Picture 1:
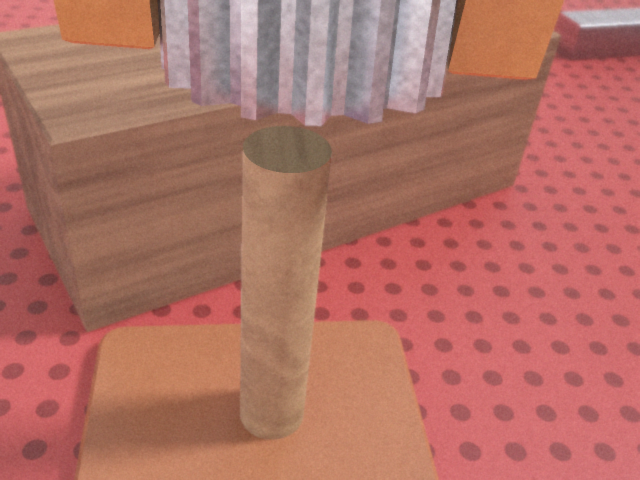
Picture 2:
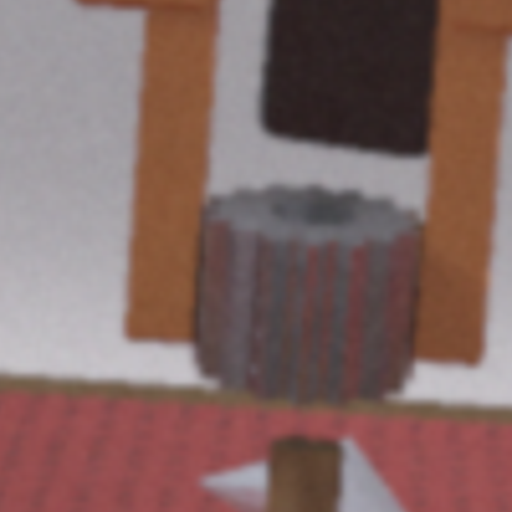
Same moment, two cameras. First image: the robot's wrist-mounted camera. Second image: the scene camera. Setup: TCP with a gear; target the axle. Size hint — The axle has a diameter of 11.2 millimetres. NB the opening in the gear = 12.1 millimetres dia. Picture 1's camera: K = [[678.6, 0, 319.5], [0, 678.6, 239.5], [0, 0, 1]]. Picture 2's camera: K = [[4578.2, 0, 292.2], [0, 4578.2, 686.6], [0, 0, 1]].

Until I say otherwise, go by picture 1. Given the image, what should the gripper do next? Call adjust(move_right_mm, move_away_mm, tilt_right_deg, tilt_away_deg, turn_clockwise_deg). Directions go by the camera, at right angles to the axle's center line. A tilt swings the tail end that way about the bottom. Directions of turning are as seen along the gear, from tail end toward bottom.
adjust(-1.4, 0.0, 1, -7, 0)
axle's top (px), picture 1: [287, 148]
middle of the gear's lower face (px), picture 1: [304, 72]
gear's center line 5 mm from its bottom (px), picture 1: [306, 28]
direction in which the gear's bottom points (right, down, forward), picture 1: [-0.06, 0.85, 0.52]
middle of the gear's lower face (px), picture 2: [302, 372]
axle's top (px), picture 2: [307, 443]
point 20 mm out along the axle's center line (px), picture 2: [315, 308]
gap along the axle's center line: 10.4 mm
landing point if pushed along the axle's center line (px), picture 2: [297, 443]
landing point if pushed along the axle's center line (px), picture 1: [298, 148]
